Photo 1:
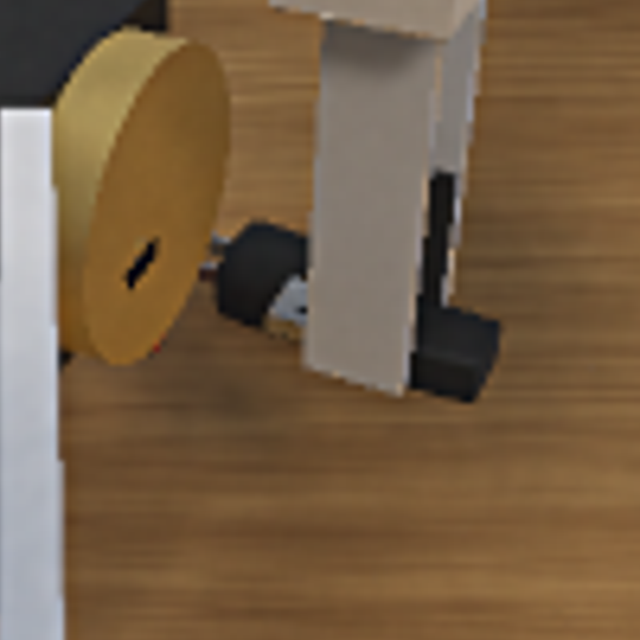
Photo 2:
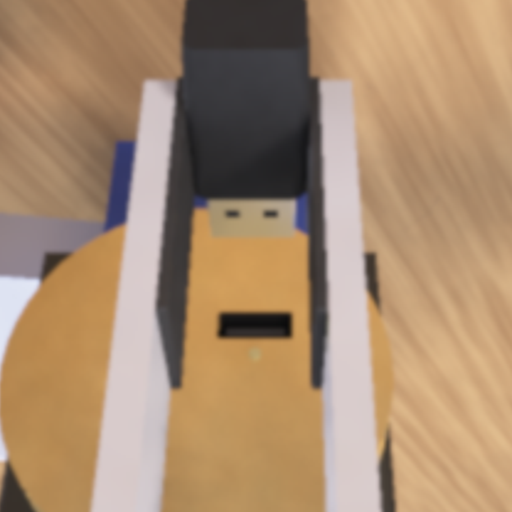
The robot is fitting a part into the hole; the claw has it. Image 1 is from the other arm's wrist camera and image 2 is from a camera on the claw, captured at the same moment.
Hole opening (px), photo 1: (141, 264)
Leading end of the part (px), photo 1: (278, 303)
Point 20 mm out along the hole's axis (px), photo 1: (237, 292)
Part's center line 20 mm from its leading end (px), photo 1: (383, 333)
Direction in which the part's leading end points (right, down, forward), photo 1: [-0.86, -0.26, 0.44]
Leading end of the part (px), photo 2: (252, 225)
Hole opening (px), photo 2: (255, 325)
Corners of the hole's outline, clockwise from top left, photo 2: (218, 311), (293, 311), (293, 339), (216, 339)
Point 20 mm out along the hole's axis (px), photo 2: (252, 257)
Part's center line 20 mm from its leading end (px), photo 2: (249, 132)
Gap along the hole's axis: 0.0283 m
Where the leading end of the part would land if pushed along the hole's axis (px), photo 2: (256, 325)
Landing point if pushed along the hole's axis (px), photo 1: (141, 264)
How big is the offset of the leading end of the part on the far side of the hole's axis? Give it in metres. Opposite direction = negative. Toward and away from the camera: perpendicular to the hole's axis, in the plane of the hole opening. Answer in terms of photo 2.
-0.0001
